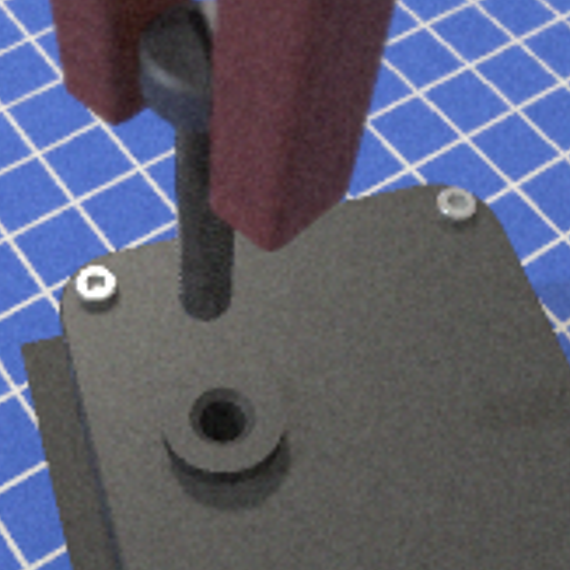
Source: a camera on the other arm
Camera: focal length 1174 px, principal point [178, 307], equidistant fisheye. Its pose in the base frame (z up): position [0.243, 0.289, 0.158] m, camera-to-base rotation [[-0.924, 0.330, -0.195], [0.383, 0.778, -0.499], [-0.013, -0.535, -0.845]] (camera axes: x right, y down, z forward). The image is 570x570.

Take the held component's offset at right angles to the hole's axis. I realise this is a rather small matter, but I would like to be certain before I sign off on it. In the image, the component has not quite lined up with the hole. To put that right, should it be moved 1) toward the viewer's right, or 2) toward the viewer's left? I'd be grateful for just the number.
1
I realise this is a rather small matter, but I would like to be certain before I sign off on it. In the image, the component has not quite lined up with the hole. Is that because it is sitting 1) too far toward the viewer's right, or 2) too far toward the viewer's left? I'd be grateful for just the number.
2
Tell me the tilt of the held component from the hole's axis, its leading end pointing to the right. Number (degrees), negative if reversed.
0.0
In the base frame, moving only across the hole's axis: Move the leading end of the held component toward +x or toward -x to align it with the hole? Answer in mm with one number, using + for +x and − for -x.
-3.7
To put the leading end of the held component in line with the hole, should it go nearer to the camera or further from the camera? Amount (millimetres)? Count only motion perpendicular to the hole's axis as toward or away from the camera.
4.2 mm further
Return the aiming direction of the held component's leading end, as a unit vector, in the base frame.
[0.00, 0.00, -1.00]
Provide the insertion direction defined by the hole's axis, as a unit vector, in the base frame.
[0.00, 0.00, -1.00]
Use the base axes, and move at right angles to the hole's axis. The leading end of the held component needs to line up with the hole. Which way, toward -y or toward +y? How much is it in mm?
2.9 mm -y
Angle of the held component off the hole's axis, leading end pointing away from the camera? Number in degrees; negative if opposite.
0.0
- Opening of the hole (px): [223, 416]
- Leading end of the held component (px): [205, 299]
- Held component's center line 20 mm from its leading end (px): [206, 159]
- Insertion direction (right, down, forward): [0.01, 0.54, 0.84]
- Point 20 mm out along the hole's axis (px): [226, 326]
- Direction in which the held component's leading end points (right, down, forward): [0.01, 0.54, 0.84]
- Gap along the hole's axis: 31.5 mm
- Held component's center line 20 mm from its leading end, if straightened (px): [206, 159]
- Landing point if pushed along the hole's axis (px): [203, 448]
